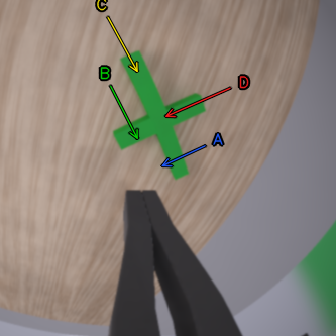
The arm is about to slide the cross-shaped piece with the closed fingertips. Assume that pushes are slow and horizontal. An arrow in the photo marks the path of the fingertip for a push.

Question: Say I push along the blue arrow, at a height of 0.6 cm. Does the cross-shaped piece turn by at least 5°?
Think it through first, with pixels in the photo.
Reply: The push goes from (205, 146) to (162, 165).
In the photo, it goes mostly left.
The center of mass is at (159, 120).
The push's line passes below the center of mass.
Pushing left, below the center of mass, turns it clockwise.
Answer: Yes.
